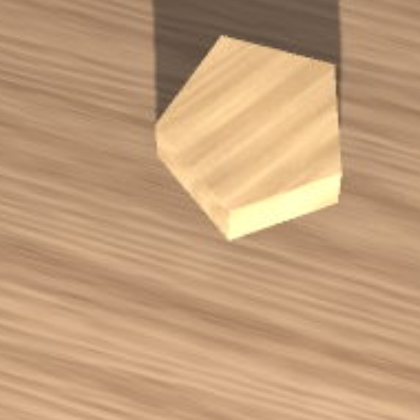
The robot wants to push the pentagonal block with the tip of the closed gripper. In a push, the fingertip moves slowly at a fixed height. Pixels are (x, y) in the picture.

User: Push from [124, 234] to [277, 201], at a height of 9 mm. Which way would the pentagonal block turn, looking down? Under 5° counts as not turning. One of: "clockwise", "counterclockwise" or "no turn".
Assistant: counterclockwise
